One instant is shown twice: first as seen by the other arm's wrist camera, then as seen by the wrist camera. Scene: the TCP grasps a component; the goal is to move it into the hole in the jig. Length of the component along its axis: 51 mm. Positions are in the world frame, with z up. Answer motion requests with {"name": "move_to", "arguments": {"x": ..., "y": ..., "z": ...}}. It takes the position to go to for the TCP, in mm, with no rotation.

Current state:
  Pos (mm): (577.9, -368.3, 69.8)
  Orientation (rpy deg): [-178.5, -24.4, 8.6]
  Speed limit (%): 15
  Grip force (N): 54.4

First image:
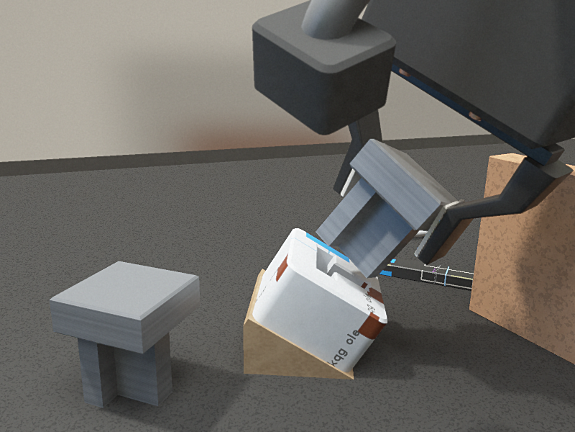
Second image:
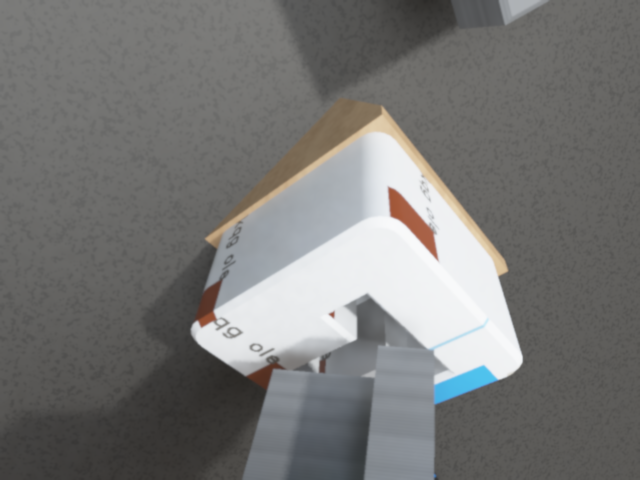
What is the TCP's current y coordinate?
-368.3 mm
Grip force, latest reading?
54.4 N
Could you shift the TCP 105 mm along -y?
{"name": "move_to", "arguments": {"x": 577.9, "y": -473.3, "z": 69.8}}
